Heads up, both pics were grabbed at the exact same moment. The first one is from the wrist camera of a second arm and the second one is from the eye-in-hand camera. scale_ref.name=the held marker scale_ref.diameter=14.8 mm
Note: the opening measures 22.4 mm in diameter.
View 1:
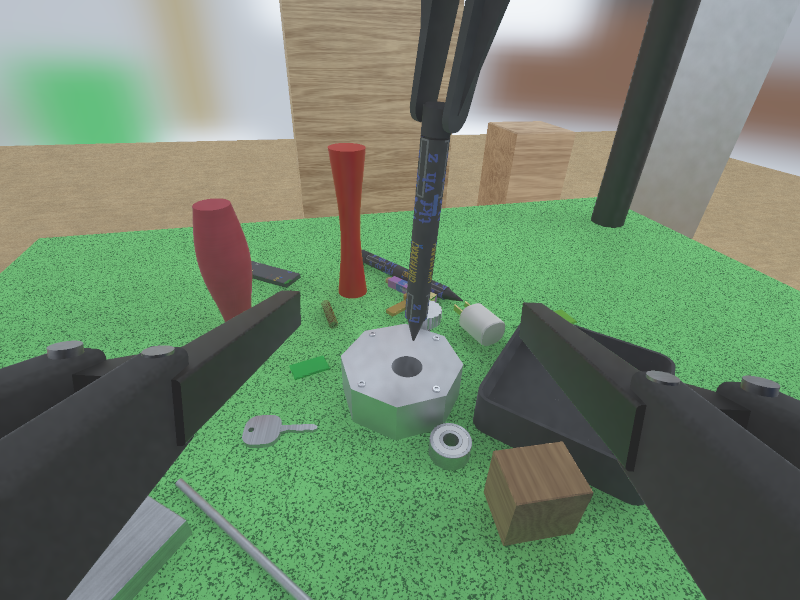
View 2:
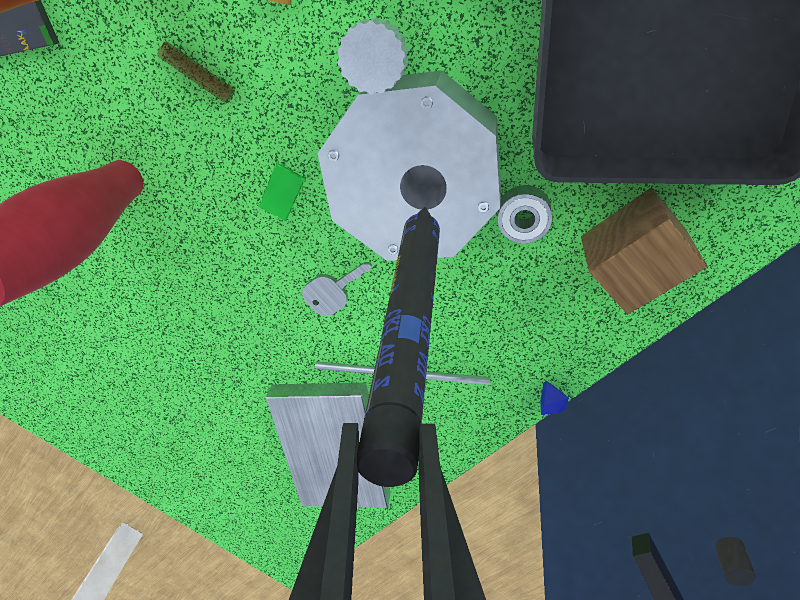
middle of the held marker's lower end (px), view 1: [413, 340]
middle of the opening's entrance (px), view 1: [407, 366]
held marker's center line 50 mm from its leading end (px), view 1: [420, 278]
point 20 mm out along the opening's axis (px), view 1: [408, 344]
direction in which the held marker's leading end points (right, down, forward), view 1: [-0.07, 0.82, 0.57]
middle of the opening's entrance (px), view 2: [423, 187]
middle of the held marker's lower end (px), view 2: [425, 208]
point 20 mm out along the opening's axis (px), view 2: [418, 204]
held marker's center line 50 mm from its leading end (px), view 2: [416, 264]
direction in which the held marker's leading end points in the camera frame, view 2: [0.10, -0.54, 0.83]
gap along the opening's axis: 25.6 mm
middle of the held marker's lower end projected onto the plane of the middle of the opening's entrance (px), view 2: [431, 187]
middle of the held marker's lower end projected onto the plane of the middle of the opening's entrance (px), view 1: [411, 368]
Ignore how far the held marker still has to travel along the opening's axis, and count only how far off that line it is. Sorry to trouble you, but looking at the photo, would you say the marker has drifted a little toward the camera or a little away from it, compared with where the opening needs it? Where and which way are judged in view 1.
toward
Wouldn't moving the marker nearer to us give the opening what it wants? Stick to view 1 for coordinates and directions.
No
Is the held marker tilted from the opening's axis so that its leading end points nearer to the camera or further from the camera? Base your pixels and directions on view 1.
further
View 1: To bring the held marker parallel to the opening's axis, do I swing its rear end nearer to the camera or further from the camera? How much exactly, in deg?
further, 2.3 degrees
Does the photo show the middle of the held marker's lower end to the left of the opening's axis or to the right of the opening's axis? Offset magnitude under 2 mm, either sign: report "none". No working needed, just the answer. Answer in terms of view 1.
right
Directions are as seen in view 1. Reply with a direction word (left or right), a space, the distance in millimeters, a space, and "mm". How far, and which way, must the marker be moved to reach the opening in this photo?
left 3.5 mm
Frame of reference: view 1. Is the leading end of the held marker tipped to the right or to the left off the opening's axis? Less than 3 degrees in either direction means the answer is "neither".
neither
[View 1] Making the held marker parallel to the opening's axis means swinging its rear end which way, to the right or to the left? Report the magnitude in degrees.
left, 2.1 degrees
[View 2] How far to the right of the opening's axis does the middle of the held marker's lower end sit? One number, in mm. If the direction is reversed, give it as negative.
+3.6
